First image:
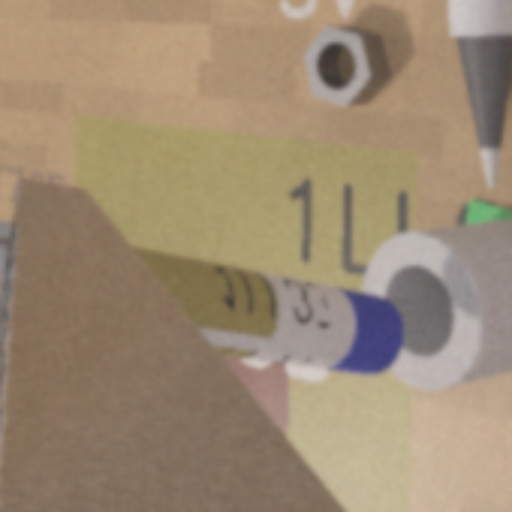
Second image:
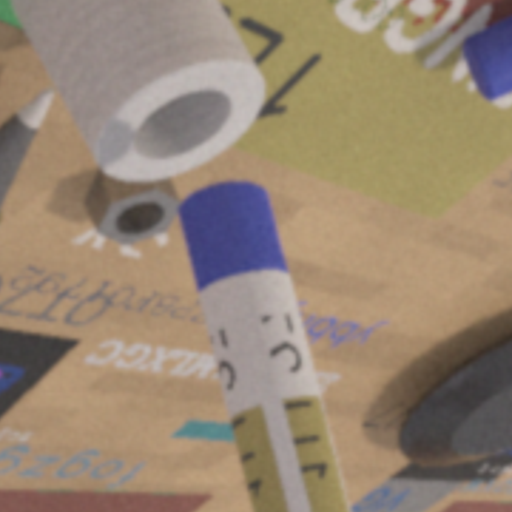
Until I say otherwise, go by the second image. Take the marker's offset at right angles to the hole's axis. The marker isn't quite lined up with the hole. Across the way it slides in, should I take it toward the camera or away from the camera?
away

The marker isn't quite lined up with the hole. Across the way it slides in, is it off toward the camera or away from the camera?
toward

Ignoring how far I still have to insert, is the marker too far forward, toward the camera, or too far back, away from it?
It's too far forward.

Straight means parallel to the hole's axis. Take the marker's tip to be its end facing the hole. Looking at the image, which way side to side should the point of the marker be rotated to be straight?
Left

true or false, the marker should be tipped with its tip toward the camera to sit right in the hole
false

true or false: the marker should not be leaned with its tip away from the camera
false

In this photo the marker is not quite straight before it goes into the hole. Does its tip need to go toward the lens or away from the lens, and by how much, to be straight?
Away from the lens, 4.1°
